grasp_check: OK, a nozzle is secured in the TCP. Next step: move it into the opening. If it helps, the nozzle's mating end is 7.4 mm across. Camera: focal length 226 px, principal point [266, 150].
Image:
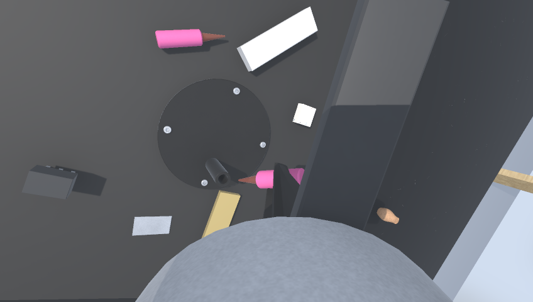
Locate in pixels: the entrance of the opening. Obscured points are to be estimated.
[223, 179]
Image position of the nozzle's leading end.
[238, 180]
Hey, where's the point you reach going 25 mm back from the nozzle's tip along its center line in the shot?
[263, 179]
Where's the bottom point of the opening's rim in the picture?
[223, 184]
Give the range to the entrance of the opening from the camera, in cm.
20.5 cm
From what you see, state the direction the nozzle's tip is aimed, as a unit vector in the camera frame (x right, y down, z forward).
[-0.80, 0.10, 0.59]
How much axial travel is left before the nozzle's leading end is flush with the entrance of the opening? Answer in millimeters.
22 mm
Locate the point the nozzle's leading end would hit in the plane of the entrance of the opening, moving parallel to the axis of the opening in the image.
[230, 170]
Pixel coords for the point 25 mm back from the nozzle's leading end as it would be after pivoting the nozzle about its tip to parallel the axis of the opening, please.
[250, 193]
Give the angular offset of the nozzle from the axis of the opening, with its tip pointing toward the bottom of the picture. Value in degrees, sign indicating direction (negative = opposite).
16
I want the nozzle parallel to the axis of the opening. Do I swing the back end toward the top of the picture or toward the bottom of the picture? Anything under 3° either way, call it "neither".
Down
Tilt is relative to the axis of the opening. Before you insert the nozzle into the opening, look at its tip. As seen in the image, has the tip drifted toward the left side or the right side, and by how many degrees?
The left side, 29 degrees
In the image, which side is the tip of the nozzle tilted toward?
Left
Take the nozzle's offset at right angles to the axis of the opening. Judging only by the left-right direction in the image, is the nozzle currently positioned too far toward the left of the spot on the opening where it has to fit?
No
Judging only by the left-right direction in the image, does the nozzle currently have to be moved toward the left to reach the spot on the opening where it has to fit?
Yes
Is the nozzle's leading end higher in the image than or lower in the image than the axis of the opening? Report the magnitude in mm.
7 mm higher
